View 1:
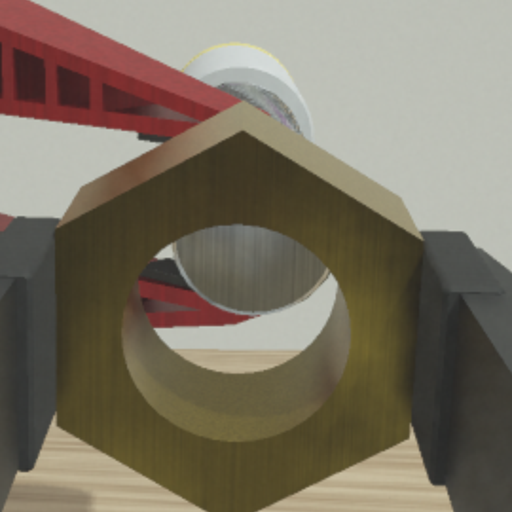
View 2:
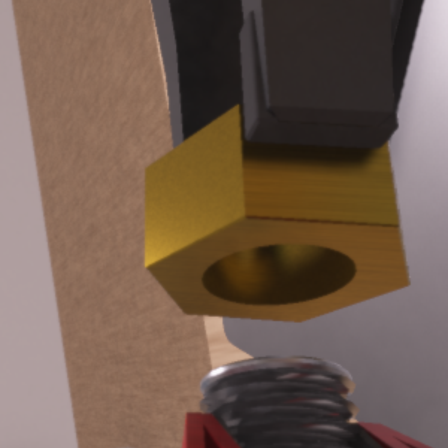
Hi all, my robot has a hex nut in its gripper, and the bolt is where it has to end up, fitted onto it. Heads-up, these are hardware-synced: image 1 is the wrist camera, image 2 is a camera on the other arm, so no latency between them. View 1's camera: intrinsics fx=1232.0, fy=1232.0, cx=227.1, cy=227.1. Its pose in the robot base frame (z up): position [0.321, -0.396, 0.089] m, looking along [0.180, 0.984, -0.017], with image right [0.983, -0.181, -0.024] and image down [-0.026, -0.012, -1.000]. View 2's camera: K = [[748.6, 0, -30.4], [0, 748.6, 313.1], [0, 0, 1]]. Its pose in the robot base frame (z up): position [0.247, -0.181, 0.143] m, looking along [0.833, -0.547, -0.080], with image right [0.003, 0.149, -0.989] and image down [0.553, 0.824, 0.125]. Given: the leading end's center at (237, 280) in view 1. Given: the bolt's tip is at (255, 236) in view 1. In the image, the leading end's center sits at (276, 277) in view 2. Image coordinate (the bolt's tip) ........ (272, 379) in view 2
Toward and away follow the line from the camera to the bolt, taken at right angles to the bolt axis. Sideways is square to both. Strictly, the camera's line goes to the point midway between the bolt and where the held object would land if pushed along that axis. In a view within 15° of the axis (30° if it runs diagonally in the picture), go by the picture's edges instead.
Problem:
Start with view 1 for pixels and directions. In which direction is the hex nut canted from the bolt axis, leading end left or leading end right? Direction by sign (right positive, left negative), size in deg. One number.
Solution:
2
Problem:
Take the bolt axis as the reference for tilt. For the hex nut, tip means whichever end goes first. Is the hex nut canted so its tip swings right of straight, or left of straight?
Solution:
Right
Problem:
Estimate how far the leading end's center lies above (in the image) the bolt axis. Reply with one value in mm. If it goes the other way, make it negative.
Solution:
-1
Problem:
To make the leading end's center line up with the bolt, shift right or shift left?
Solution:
Right
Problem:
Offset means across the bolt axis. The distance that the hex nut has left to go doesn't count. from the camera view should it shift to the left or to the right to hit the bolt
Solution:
to the right
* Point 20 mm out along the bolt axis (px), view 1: (261, 275)
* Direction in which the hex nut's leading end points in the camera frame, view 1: [0.02, -0.25, 0.97]
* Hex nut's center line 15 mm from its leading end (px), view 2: (271, 201)
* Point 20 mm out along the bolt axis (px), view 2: (261, 271)
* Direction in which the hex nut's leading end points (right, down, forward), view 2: [-0.09, 0.92, -0.37]
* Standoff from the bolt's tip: 18 mm
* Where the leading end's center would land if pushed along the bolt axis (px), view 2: (287, 374)
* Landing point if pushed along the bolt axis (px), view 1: (234, 245)
